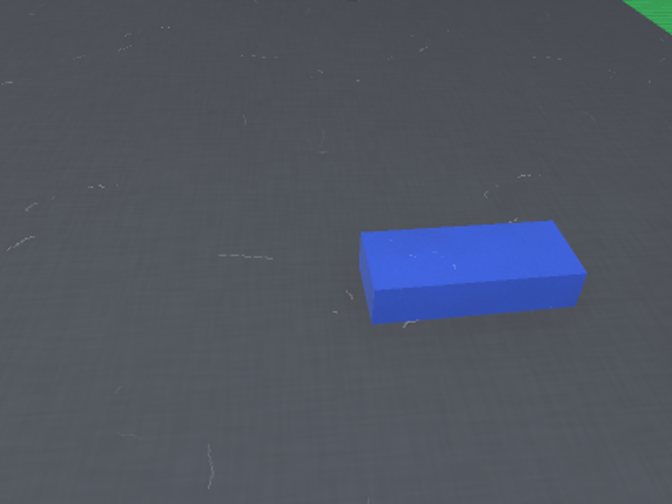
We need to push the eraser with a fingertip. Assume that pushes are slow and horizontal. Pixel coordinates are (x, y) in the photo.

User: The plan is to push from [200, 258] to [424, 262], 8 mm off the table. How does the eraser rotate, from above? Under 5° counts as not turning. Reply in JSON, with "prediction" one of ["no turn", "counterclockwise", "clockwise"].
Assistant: {"prediction": "no turn"}
